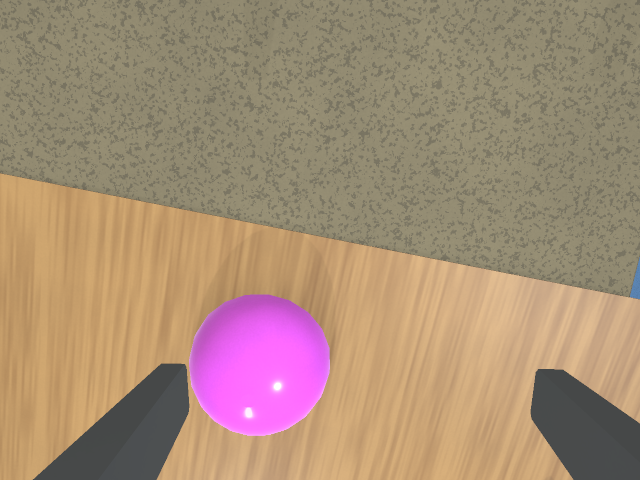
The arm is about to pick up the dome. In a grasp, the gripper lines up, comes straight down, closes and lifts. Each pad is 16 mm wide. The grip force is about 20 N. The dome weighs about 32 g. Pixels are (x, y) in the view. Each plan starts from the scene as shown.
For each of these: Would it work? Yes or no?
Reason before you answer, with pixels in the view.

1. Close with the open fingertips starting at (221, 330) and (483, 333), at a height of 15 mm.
Way in: a finger hits the dome at (216, 356).
Answer: No

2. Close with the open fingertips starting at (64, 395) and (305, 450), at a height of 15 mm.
Way in: clear.
The fingers overlap it by 8 mm from their tips.
They only catch its edge, so the first finger pushes it aside.
Answer: No
